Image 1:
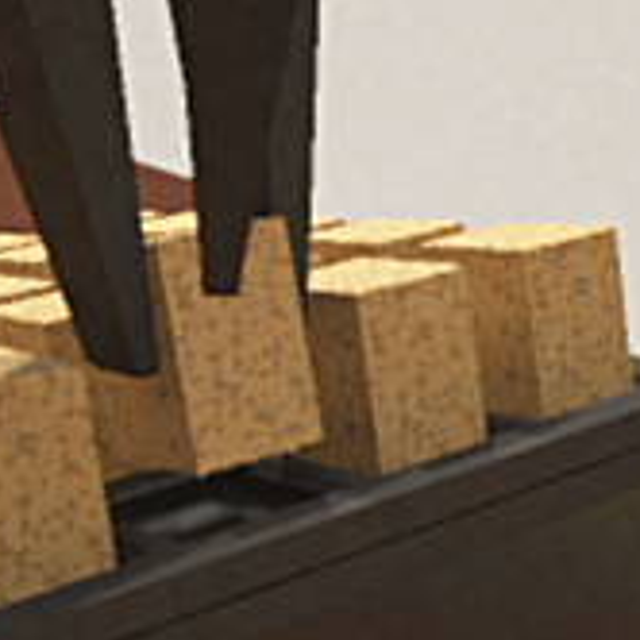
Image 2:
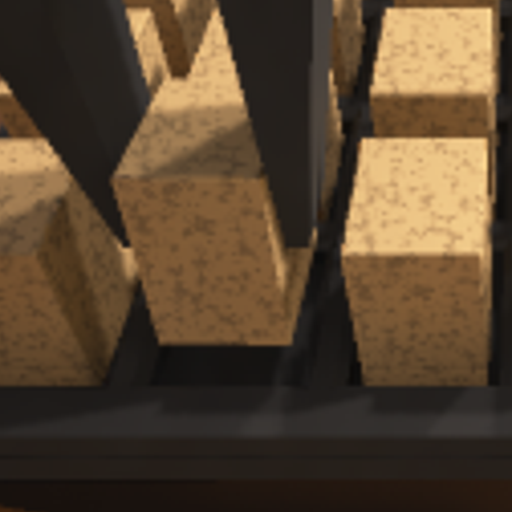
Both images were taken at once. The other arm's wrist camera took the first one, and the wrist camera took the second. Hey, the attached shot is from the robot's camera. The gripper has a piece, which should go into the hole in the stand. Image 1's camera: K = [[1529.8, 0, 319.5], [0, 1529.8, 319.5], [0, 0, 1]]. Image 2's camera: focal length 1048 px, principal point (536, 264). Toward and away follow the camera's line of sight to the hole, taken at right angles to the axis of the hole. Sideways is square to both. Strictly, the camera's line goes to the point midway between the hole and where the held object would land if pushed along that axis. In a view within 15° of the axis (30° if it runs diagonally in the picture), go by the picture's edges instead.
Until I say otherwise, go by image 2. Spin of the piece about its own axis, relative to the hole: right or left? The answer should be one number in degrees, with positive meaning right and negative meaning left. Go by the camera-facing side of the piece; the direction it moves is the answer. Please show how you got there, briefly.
Across its leading end, its midline runs from (181, 287) to (304, 289)
Matched to the hole, that would run from (181, 288) to (304, 289)
So it's rolled about 0°
Answer: 0
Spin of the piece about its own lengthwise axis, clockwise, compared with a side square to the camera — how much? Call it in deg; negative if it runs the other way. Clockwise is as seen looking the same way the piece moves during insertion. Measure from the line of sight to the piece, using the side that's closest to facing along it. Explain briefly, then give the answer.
Across its leading end, its midline runs from (181, 287) to (304, 289)
Square to the camera, that would run from (180, 301) to (304, 276)
So it's rolled about 19° clockwise
Answer: 19
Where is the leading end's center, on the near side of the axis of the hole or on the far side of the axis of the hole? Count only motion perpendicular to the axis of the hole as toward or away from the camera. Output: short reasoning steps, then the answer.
Image 2: leading end at (243, 288), hole at (241, 305)
Image 1: leading end at (216, 452), hole at (207, 492)
Let g be the gap along the axis, d the offset away from image 2's camera, and s the offset to the right in image 2
s ≈ 1.1 mm
In image 2 it looks 2.7 mm out along the axis: 0.7 g + 0.71 d = 2.7
In image 1 it looks 5.5 mm out along the axis: 0.96 g + 0.18 d + 0.21 s = 5.5
Solving: g = 5.9 mm, d = -2.0 mm
Answer: near side
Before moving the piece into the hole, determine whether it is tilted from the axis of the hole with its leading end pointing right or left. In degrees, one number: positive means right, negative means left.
-3
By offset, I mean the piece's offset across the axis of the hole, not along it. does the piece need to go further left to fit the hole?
yes
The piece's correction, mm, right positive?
-1.1 mm
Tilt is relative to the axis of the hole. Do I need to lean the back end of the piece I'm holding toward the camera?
Yes.
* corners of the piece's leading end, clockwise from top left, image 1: (114, 464), (230, 432), (323, 440), (200, 476)
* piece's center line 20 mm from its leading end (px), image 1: (191, 320)
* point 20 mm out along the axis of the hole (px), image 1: (186, 362)
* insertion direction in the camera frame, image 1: [0.14, 0.97, 0.18]
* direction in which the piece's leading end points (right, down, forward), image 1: [0.17, 0.98, 0.09]
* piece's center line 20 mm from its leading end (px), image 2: (222, 193)
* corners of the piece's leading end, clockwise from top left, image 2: (201, 237), (317, 239), (290, 346), (160, 344)
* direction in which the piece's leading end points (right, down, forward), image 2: [-0.02, 0.76, 0.65]
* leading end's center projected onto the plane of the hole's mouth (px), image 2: (250, 312)
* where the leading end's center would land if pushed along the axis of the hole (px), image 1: (222, 490)
